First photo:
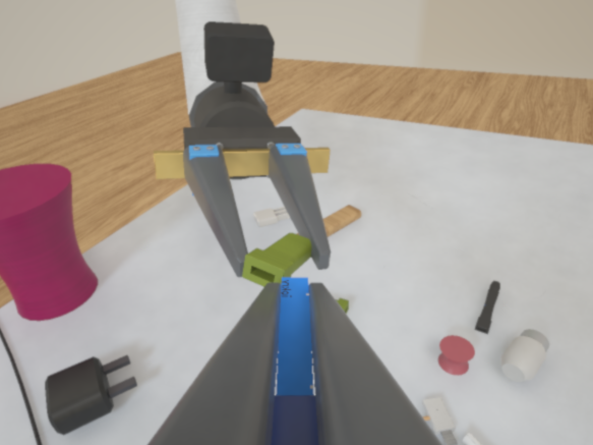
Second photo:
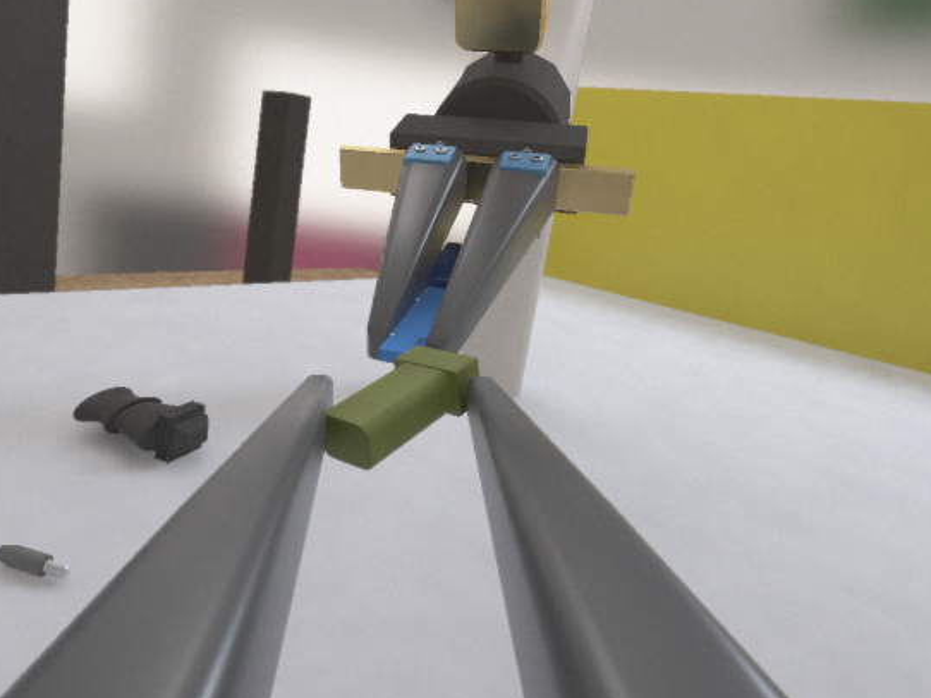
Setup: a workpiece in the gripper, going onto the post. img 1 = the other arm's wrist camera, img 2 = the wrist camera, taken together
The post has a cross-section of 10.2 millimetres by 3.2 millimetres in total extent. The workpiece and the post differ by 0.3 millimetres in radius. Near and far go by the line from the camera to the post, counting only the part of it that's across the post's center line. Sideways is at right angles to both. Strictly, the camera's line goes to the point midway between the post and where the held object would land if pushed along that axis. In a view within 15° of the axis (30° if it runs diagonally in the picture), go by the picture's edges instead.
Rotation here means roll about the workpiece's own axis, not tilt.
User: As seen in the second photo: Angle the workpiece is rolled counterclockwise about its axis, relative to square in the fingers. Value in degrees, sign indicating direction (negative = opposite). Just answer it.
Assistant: 10
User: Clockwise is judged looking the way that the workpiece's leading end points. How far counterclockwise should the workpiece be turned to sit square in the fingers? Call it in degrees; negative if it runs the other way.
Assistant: -10
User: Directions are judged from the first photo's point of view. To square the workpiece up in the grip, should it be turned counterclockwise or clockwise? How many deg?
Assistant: counterclockwise, 10°
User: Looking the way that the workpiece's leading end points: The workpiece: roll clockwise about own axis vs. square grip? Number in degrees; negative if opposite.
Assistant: -10
